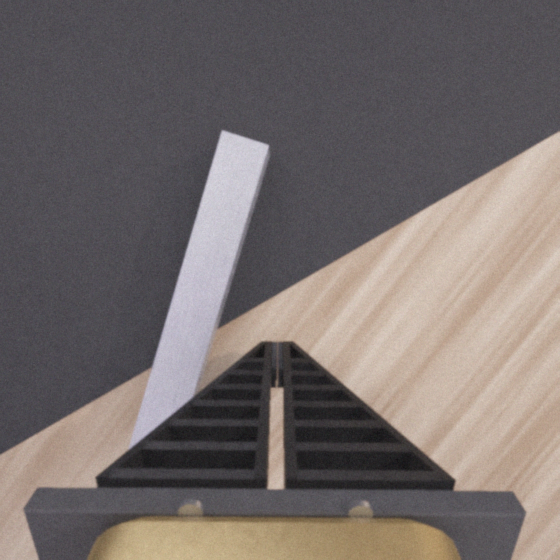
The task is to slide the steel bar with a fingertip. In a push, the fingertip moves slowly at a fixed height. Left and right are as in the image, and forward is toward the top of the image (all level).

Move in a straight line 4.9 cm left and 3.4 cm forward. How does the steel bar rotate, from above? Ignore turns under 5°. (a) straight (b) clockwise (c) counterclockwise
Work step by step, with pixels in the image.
The push goes from (277, 350) to (152, 263).
In the image, it goes mostly left.
The center of mass is at (192, 327).
The push's line passes above the center of mass.
Pushing left, above the center of mass, turns it counterclockwise.
Answer: c
